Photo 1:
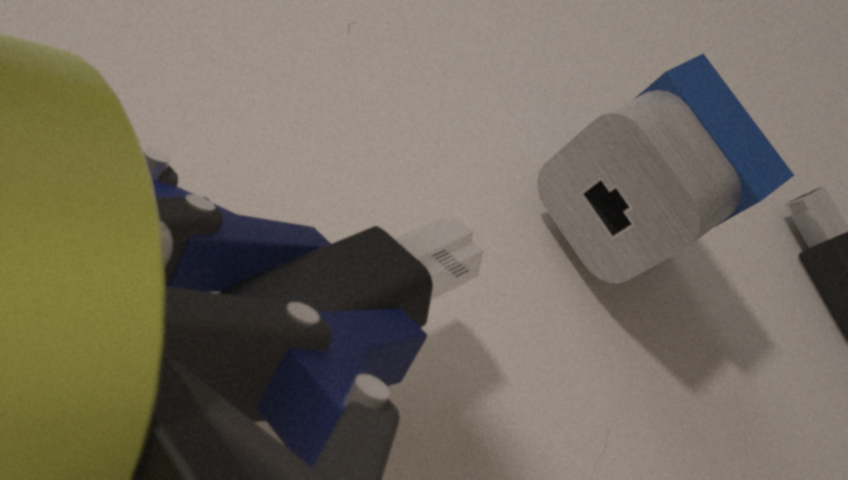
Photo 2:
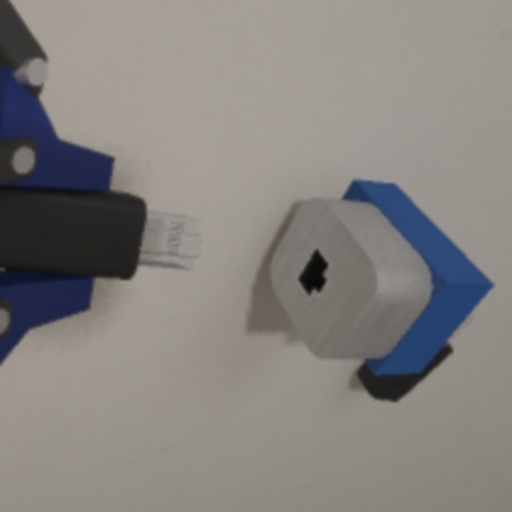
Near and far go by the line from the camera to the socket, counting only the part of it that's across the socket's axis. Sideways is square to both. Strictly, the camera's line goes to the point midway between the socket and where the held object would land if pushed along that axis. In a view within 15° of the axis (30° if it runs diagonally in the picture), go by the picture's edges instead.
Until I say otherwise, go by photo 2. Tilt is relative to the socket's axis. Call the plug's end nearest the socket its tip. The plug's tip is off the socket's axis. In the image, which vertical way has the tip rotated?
Down
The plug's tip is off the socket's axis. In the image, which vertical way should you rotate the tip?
Up
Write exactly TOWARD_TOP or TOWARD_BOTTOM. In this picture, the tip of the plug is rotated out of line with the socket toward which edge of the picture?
TOWARD_BOTTOM
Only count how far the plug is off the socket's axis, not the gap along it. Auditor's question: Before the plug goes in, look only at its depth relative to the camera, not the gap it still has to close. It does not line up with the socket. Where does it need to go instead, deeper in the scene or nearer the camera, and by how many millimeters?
Deeper in the scene, 6.5 mm
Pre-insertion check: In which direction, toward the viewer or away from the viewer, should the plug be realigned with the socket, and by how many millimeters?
Away from the viewer, 6.5 mm
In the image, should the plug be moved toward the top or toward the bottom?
Bottom
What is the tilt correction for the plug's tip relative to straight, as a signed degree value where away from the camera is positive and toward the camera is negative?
-2.5°
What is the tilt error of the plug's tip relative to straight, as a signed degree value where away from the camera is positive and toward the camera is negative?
+2.5°
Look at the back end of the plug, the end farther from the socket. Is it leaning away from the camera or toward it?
Toward it
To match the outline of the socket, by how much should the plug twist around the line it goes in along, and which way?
Clockwise, 29.6°.
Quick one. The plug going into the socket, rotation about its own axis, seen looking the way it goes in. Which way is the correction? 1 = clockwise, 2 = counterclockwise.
1
